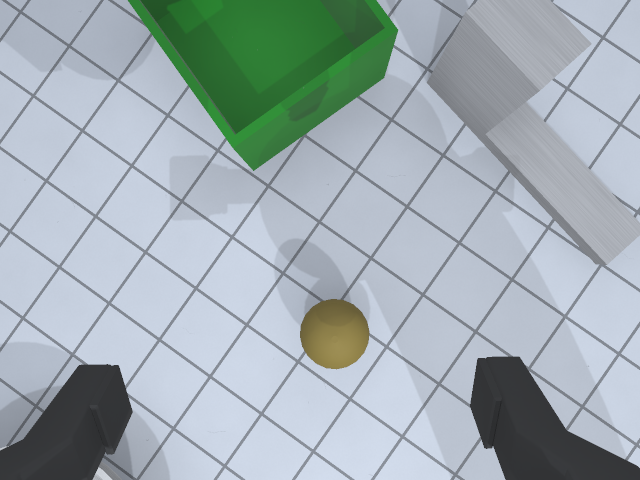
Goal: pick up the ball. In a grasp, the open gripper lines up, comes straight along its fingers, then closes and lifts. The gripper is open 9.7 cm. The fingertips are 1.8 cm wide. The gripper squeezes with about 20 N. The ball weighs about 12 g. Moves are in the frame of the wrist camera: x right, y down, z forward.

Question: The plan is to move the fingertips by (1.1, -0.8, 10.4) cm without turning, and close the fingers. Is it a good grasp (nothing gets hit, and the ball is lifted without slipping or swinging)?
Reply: Yes.
